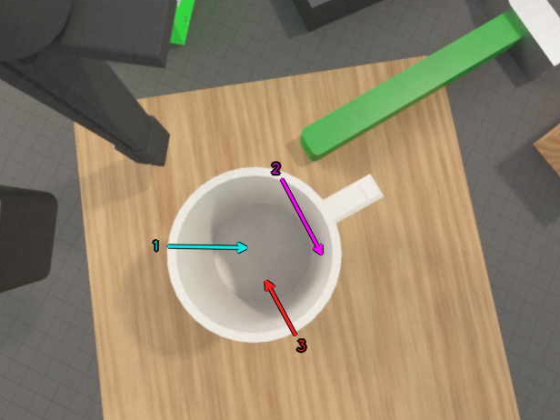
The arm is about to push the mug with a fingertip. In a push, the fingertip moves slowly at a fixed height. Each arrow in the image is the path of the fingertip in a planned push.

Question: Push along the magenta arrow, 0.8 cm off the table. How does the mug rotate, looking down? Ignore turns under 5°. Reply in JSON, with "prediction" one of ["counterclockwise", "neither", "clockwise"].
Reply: {"prediction": "clockwise"}

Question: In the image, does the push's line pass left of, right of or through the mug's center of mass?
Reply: Right of it

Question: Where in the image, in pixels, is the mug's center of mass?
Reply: (270, 246)

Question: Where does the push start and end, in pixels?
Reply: From (282, 179) to (321, 253)
